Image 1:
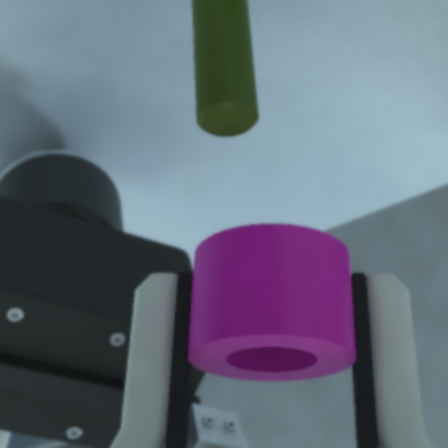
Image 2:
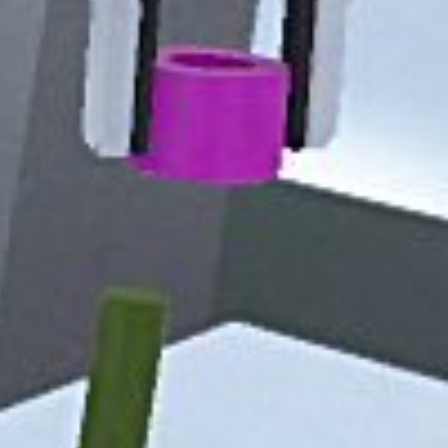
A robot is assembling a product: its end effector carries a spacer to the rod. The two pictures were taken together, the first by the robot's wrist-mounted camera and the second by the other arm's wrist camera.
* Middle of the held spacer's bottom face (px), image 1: (271, 254)
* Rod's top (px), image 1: (228, 123)
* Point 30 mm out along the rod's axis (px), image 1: (242, 347)
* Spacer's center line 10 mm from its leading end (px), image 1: (271, 334)
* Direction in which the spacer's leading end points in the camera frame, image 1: [0.01, -0.82, 0.57]
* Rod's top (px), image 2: (136, 294)
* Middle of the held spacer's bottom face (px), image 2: (203, 164)
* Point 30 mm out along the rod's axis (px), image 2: (174, 58)
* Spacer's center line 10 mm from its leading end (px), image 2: (209, 85)
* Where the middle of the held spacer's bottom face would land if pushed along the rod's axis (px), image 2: (180, 304)
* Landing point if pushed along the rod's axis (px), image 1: (260, 135)
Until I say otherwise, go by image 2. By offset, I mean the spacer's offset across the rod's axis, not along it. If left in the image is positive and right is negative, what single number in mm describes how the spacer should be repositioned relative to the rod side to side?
+5.7 mm
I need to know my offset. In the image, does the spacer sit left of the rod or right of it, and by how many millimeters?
Right of it, 5.7 mm
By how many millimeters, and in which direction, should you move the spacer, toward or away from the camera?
1.4 mm away from the camera
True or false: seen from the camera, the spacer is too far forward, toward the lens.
True
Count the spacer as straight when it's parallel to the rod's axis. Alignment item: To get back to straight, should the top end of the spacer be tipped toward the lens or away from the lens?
The top end should be tipped 2° away from the lens.
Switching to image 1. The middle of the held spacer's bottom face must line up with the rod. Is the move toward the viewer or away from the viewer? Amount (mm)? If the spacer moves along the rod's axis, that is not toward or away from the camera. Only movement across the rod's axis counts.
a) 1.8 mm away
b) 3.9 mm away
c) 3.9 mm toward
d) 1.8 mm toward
c
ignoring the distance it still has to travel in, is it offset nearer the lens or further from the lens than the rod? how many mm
further from the lens, 3.9 mm
